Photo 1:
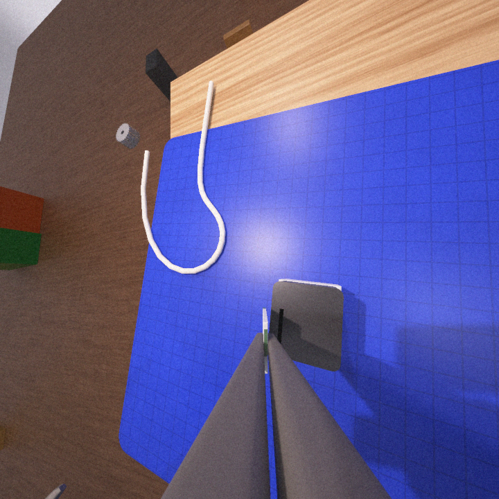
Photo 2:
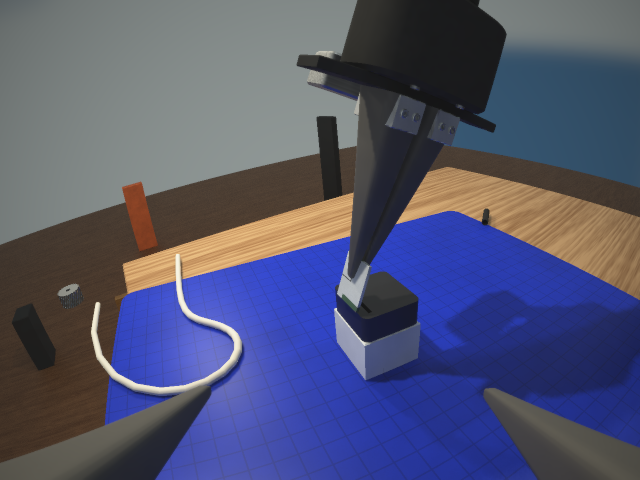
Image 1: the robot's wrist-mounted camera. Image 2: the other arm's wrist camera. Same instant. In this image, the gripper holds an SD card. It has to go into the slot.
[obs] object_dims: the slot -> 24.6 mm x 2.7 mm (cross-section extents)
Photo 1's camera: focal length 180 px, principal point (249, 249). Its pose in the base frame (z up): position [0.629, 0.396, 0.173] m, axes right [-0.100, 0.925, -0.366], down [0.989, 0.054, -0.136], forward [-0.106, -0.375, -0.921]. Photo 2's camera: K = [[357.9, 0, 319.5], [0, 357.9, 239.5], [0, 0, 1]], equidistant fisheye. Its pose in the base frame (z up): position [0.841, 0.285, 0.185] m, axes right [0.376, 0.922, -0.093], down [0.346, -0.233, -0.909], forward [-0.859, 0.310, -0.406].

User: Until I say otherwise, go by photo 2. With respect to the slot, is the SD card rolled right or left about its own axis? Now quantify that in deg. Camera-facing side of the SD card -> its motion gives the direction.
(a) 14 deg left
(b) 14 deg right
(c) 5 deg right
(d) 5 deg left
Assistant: c
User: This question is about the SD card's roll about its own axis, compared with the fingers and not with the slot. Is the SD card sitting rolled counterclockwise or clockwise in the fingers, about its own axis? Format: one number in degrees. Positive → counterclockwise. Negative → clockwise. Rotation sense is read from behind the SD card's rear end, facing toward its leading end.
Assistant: 0
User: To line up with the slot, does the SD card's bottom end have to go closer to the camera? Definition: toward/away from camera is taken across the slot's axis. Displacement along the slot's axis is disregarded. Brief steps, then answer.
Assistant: Photo 2: leading end at (347, 303), slot at (361, 303)
Photo 1: leading end at (264, 325), slot at (280, 327)
Let g be the gap along the axis, d the offset away from photo 2's camera, and s the offset to the right in photo 2
s ≈ -9.2 mm
In photo 2 it looks 0.6 mm out along the axis: 0.82 g + 0.57 d + 0.01 s = 0.6
In photo 1 it looks 6.0 mm out along the axis: 0.33 g - 0.94 d - 0.12 s = 6.0
Solving: g = 3.6 mm, d = -3.9 mm
=> no
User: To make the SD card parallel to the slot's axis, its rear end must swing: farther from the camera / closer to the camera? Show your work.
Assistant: If it were straight, the SD card would be seen about 56° from end-on
It's seen about 63° from end-on
Its rear end leans 63 - 56 = 7° farther from the camera, so its leading end points closer to the camera
=> closer
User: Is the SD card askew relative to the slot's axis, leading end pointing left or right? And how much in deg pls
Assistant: left, 17 deg
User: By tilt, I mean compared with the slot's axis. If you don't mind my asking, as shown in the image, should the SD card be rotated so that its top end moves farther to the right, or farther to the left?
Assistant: Its top end should move 17° farther to the left.
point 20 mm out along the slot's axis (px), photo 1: (272, 337)
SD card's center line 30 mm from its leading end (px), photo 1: (265, 345)
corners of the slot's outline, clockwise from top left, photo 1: (279, 308), (283, 309), (280, 348), (276, 346)
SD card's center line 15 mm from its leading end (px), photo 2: (353, 282)
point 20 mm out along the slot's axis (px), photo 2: (360, 277)
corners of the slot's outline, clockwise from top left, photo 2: (351, 295), (354, 294), (372, 312), (368, 313)
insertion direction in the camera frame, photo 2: [0.09, 0.91, 0.41]
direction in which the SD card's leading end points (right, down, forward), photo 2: [-0.21, 0.93, 0.31]
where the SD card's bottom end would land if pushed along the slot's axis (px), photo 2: (347, 307)
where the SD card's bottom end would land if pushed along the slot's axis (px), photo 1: (265, 324)
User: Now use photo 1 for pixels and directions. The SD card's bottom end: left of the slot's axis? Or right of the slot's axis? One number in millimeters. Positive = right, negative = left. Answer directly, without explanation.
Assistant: -9.9
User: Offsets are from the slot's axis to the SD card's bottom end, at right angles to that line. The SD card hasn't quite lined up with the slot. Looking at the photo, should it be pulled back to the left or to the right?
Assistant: It should be pulled back to the right.
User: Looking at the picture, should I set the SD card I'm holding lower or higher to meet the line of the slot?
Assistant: lower
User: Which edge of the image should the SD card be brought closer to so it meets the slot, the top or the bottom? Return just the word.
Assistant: bottom
